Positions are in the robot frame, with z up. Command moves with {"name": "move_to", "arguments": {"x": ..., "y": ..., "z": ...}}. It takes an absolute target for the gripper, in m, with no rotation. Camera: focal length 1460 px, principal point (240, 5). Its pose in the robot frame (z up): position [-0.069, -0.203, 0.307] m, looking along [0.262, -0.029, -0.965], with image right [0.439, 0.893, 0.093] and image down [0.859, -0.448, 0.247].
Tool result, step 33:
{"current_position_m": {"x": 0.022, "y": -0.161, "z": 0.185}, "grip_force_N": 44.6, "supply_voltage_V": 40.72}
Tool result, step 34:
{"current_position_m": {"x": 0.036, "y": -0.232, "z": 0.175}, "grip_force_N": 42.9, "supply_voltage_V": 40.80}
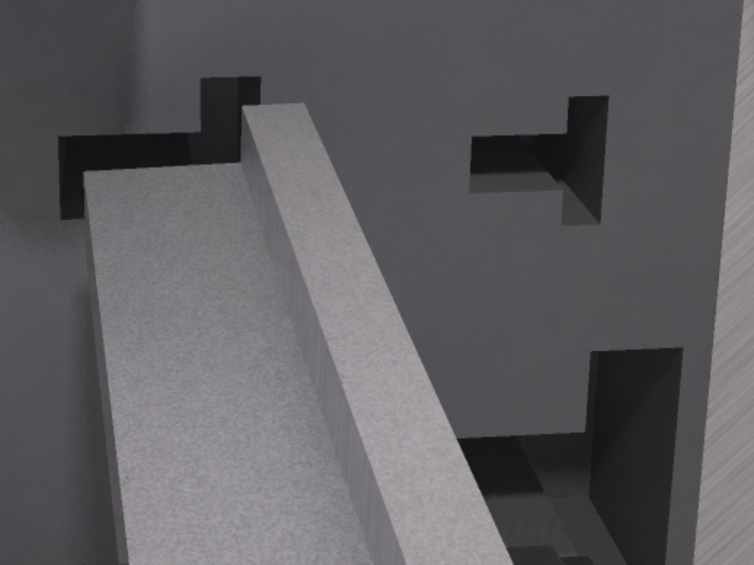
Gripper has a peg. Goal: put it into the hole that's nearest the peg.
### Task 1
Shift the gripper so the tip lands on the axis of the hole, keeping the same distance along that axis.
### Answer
{"name": "move_to", "arguments": {"x": 0.037, "y": -0.238, "z": 0.175}}
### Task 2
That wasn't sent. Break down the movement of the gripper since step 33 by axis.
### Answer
{"x": 0.014, "y": -0.071, "z": -0.010}
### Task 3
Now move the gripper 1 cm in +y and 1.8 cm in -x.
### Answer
{"name": "move_to", "arguments": {"x": 0.018, "y": -0.222, "z": 0.175}}
